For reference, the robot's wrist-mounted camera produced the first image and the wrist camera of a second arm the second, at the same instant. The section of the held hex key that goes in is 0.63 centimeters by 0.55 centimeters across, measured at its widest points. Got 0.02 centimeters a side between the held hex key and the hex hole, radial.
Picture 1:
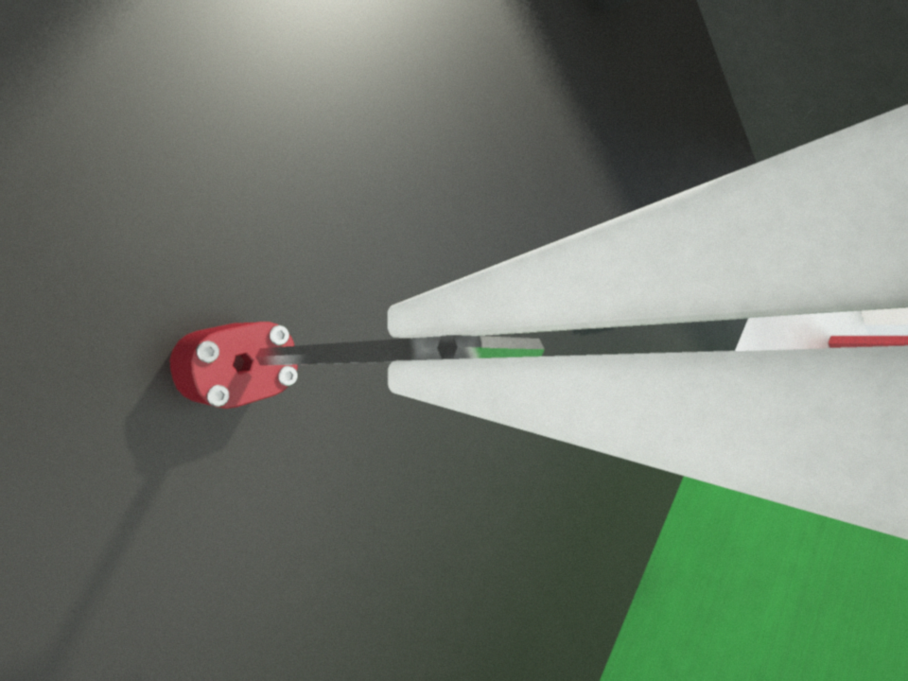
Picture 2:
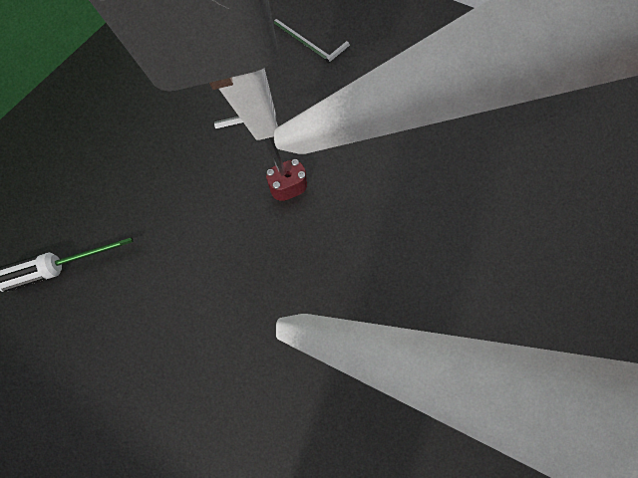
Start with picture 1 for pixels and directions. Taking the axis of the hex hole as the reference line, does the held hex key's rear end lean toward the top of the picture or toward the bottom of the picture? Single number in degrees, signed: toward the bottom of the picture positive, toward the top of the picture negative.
-3
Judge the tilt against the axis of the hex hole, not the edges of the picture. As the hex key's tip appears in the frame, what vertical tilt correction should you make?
Tip tilted up
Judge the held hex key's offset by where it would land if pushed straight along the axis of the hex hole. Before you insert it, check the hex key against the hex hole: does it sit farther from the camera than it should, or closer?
Farther
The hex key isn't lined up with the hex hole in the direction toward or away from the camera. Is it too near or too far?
Too far
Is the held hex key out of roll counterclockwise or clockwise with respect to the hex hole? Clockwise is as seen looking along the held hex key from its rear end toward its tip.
clockwise
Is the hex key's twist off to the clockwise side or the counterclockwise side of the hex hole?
clockwise
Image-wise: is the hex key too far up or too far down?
Too far up
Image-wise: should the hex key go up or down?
Down
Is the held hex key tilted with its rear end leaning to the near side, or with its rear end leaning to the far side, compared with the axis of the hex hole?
far side
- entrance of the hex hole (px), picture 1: (243, 363)
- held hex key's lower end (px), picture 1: (263, 356)
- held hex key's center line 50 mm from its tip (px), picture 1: (362, 352)
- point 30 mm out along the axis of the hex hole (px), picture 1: (285, 367)
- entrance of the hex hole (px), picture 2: (287, 174)
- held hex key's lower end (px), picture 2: (283, 173)
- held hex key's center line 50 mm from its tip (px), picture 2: (270, 143)
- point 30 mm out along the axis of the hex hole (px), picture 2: (284, 155)
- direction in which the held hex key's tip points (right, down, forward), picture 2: [0.11, 0.32, 0.94]
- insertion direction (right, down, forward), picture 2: [0.02, 0.38, 0.92]
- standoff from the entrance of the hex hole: 7 mm
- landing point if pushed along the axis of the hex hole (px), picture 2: (284, 177)
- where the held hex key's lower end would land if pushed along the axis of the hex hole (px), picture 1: (255, 356)
